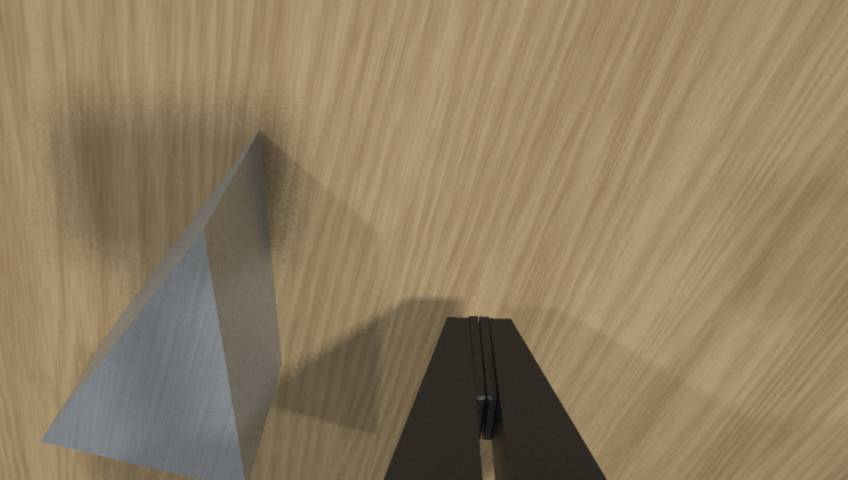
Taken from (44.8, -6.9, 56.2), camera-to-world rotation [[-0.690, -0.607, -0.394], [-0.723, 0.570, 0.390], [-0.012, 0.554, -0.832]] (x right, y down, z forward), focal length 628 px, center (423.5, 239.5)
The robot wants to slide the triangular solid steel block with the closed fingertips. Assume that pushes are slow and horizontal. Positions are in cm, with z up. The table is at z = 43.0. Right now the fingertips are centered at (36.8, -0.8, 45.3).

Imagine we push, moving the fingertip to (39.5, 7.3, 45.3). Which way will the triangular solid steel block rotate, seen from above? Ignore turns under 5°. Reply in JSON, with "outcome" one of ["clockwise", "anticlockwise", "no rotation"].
{"outcome": "clockwise"}
